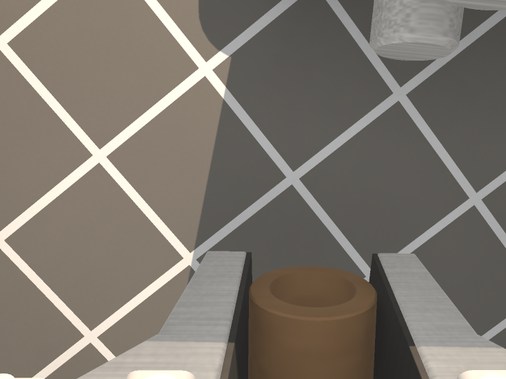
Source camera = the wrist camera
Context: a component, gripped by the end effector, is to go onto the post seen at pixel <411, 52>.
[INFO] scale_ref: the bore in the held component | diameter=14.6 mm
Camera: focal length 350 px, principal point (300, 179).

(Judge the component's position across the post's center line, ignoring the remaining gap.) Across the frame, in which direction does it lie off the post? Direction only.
left

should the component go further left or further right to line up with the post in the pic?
further right

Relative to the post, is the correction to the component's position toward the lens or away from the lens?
Away from the lens

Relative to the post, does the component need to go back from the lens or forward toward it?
Back from the lens, 5.2 mm.

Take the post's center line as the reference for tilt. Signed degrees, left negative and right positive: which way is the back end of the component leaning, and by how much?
+4°

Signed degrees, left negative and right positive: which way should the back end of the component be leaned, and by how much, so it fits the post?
-4°
